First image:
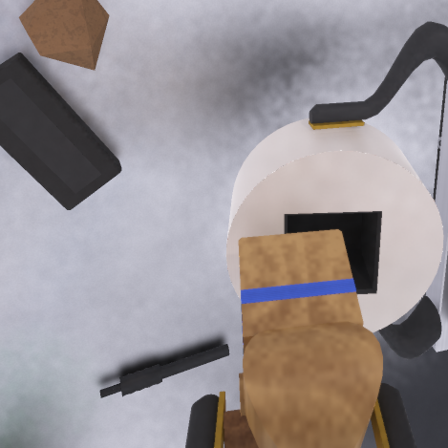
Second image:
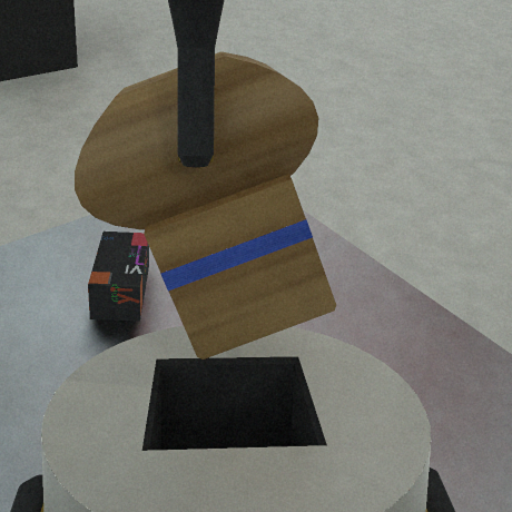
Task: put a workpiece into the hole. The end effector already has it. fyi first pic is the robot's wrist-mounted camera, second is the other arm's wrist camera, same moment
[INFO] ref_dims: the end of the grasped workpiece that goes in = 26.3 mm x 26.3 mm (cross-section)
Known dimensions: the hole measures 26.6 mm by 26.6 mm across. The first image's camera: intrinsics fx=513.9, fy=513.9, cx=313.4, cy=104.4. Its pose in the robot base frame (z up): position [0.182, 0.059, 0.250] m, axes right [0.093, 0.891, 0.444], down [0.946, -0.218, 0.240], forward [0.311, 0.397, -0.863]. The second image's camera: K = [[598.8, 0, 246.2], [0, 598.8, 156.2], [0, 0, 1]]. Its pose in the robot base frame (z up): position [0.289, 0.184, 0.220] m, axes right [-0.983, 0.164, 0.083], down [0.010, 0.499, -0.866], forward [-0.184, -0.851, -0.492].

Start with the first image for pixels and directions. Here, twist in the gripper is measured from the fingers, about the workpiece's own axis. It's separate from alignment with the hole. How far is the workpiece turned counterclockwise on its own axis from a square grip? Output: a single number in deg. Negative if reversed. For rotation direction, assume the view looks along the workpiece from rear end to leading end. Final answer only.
-1

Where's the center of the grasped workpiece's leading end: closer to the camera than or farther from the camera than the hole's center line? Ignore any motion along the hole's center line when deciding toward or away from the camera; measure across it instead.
closer

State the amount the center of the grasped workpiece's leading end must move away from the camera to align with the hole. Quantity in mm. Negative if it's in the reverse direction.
8.4

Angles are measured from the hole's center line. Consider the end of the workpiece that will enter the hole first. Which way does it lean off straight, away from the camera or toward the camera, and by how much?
Toward the camera, 22°

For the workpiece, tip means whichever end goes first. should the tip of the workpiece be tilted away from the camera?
yes

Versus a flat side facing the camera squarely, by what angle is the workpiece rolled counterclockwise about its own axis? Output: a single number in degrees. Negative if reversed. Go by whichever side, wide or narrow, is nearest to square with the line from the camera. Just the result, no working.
-6
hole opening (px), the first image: [332, 255]
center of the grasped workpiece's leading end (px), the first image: [288, 262]
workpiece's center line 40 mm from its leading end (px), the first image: [310, 425]
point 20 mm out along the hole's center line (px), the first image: [342, 299]
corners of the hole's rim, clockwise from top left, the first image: [287, 217], [378, 214], [373, 290], [287, 295]
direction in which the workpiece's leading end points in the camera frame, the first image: [-0.15, -0.62, 0.77]
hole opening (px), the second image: [231, 396]
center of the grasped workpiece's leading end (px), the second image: [261, 302]
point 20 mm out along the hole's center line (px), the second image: [233, 289]
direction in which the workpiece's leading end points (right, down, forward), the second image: [0.34, 0.91, 0.24]
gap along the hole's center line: 11.8 mm
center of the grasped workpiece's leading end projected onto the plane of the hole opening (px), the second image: [259, 358]
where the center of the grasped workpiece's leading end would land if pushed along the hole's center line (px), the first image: [286, 238]

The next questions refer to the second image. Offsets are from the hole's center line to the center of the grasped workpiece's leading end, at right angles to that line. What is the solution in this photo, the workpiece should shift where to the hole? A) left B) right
A

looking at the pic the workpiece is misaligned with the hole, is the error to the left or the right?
to the right
